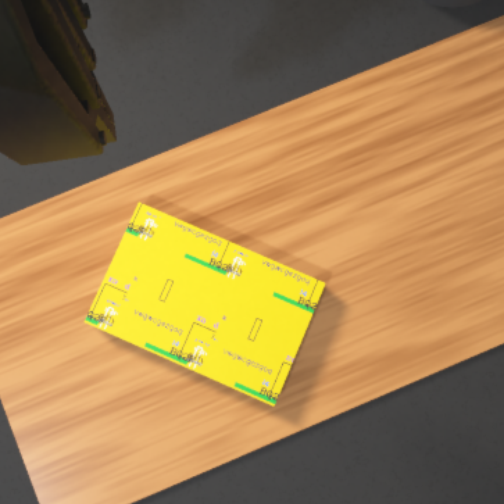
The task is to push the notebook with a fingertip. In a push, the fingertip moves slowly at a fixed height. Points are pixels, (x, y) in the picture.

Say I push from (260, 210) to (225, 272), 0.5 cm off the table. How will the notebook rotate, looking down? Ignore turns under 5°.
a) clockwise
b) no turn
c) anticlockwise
b
